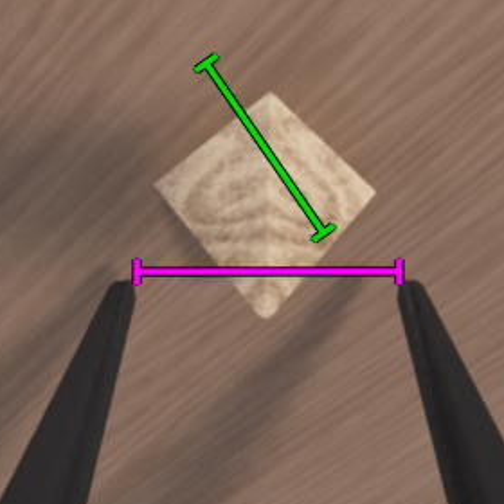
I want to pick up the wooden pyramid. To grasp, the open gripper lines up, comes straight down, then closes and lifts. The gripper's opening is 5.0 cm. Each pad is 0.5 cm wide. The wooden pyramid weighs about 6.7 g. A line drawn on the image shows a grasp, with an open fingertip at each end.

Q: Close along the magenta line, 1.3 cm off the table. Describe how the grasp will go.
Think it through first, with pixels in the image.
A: Open fingertips: [136, 271] and [399, 271]
Way in: clear.
The fingers overlap it by 1.0 cm from their tips.
They meet a corner or a slope.
That's too steep for friction to hold.
Answer: It slips out of the fingers as they lift.
